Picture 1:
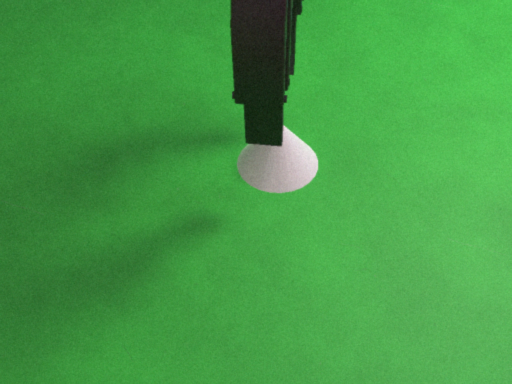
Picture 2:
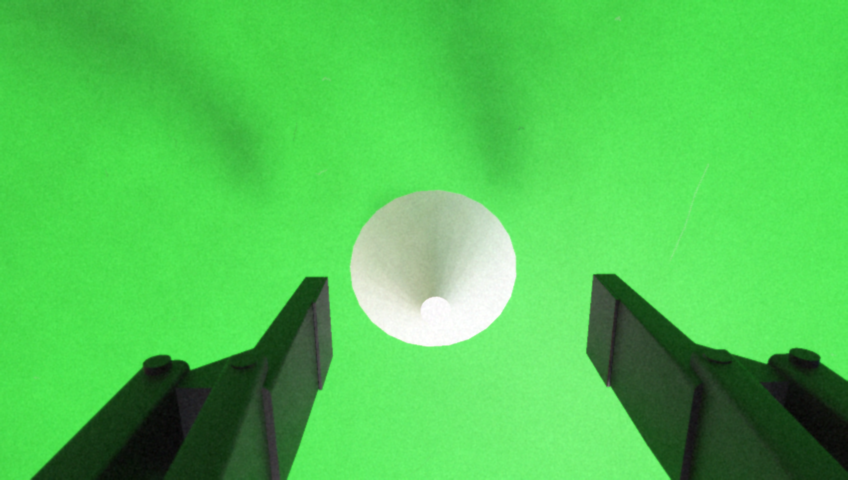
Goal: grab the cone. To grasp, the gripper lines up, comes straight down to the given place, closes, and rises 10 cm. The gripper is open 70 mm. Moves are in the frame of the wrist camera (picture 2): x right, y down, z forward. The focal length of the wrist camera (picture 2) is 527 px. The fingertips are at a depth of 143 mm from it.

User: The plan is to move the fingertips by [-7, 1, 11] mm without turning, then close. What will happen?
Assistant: The fingers miss it, and close on air.

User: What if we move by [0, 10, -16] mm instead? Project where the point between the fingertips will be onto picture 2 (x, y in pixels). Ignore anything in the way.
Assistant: [464, 368]

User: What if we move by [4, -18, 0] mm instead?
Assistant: [474, 249]
